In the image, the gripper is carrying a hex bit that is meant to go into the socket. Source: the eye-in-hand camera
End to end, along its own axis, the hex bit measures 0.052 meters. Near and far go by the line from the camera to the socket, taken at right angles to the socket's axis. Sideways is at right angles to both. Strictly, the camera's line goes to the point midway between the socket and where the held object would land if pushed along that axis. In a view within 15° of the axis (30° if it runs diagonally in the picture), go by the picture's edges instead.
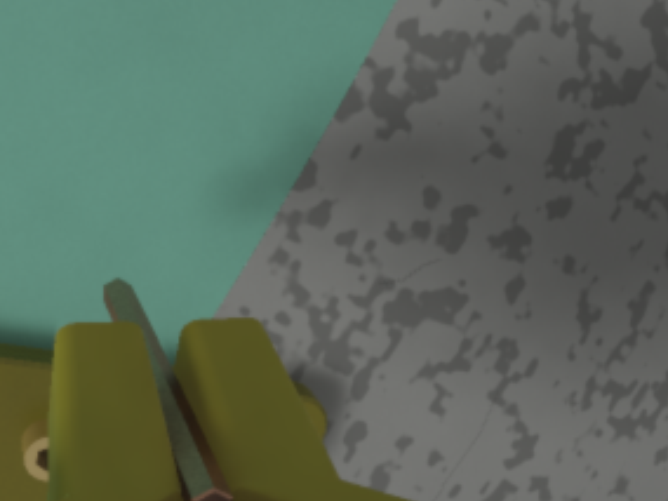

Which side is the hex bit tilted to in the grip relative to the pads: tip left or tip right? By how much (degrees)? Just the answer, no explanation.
Right, 1°
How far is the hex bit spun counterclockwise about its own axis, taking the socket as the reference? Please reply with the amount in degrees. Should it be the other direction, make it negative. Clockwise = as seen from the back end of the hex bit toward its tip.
+10
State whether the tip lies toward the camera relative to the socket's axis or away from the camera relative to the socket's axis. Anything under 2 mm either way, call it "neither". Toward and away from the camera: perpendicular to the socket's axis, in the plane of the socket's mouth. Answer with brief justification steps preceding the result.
Tip at [116, 291], socket at [49, 459]
Gap along the axis ≈ 10.7 mm
Pushed straight in, it lands at [104, 266]
Its miss has a component of 167.2 px toward the camera
Scale that way ≈ 6.34 px/mm
Offset = 167.2 / 6.34 = 26.4 mm
Final answer: Toward
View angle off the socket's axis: 29°
